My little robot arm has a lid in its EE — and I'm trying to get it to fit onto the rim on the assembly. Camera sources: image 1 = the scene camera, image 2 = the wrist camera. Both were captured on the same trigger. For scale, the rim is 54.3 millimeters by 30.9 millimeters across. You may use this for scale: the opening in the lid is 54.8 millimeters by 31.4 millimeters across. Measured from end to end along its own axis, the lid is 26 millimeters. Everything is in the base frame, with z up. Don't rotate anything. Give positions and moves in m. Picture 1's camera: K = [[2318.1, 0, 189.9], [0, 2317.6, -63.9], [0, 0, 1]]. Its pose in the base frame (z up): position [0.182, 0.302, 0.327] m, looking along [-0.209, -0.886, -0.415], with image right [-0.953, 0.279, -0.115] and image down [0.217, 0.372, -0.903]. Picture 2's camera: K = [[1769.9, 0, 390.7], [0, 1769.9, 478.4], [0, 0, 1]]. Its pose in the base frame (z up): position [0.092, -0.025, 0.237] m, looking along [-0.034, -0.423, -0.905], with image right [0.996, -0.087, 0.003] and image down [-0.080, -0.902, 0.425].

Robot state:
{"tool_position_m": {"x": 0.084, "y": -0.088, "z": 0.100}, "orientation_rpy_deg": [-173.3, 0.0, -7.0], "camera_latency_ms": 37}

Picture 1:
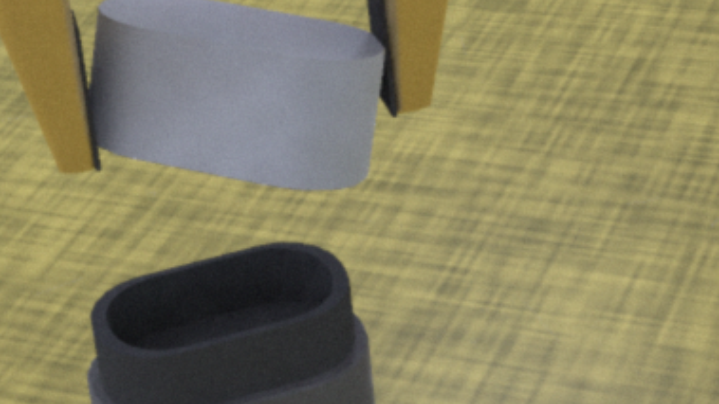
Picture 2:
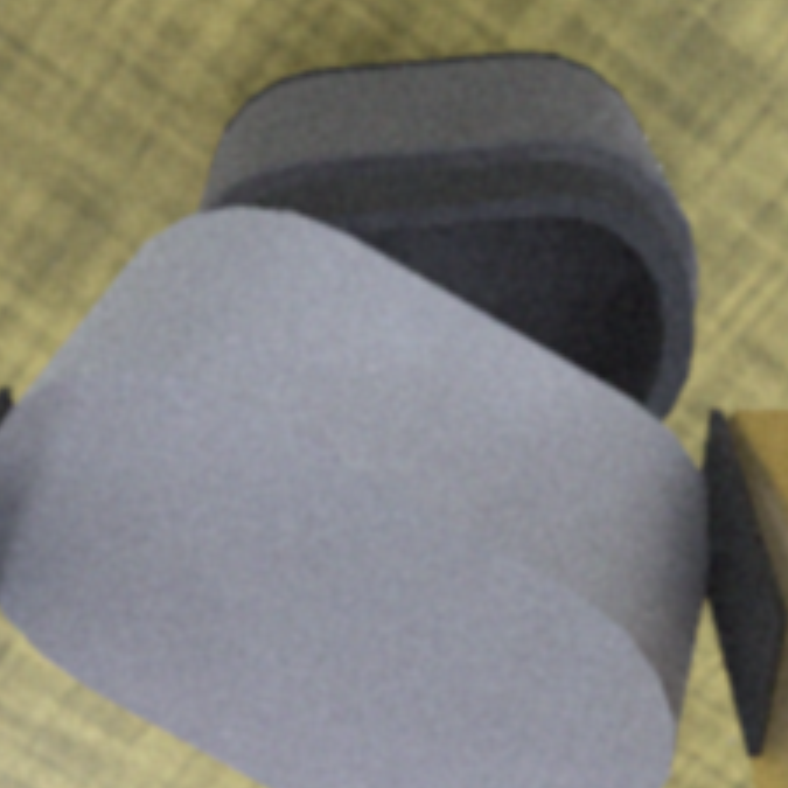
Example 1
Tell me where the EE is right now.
{"x": 0.084, "y": -0.088, "z": 0.100}
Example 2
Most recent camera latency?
37 ms
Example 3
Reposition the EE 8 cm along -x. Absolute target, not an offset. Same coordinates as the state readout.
{"x": 0.004, "y": -0.088, "z": 0.100}
